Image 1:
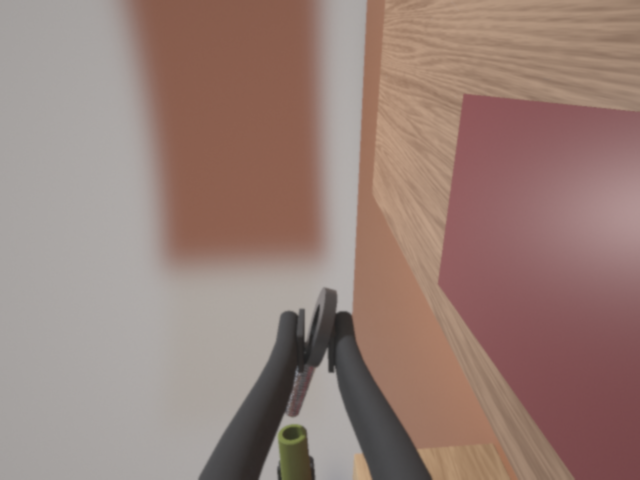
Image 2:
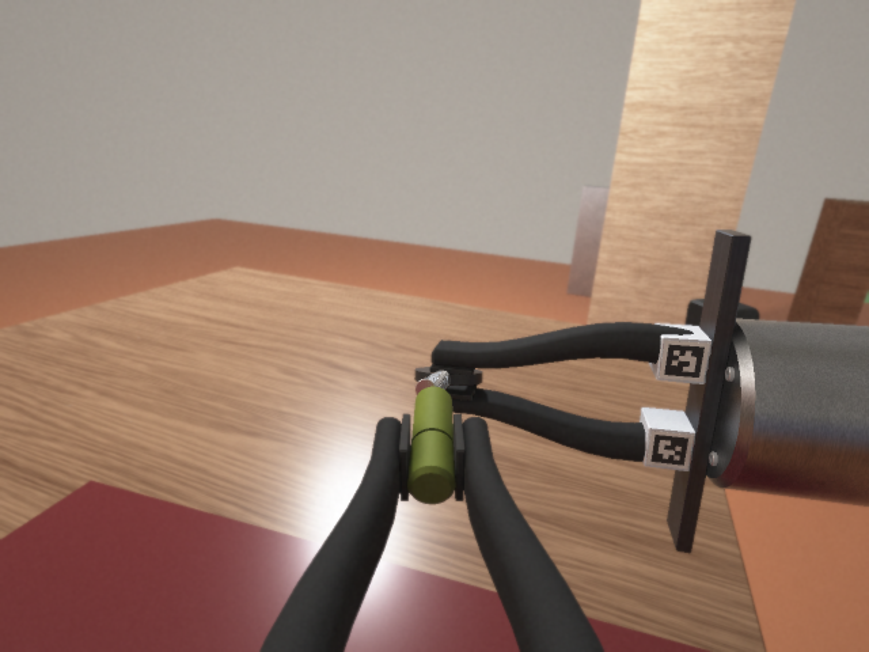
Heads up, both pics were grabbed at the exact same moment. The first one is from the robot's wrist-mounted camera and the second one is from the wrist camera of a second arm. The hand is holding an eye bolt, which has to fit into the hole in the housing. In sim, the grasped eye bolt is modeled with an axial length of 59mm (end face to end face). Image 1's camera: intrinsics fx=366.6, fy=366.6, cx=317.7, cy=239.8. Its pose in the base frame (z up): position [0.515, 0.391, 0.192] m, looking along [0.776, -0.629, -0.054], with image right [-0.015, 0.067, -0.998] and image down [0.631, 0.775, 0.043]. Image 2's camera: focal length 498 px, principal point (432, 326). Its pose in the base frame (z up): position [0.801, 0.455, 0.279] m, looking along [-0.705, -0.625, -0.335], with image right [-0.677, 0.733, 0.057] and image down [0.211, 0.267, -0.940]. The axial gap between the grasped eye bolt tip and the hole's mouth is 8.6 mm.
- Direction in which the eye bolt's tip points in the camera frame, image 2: [-0.22, 0.02, -0.98]
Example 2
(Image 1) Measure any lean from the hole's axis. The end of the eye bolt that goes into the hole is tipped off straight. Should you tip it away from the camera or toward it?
toward
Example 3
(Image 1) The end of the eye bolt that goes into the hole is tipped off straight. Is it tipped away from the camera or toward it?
away
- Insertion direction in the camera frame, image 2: [-0.02, 0.38, -0.93]
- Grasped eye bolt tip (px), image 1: (290, 410)
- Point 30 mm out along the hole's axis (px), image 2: (434, 363)
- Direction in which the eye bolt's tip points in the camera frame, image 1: [-0.28, 0.89, 0.35]
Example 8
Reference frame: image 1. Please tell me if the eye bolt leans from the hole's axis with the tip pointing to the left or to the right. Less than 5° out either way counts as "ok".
Left
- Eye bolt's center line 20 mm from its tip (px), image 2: (437, 382)
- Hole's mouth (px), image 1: (292, 433)
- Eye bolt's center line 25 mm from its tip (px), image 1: (306, 364)
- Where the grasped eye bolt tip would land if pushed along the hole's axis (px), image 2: (424, 402)
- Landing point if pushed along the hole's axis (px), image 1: (292, 428)
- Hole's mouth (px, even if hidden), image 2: (433, 402)
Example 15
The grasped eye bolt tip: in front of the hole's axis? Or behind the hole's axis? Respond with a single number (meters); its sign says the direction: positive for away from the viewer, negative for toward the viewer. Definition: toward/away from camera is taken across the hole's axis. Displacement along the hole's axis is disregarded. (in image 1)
0.0030
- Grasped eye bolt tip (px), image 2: (425, 389)
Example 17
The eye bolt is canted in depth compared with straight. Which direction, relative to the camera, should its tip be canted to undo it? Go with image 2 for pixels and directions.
Away from the camera
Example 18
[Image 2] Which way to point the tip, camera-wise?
Away from the camera.
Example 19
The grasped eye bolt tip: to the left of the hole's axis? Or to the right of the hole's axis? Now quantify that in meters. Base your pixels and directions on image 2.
0.0031 m left
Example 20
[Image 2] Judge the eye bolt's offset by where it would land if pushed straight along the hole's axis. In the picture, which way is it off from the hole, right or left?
left
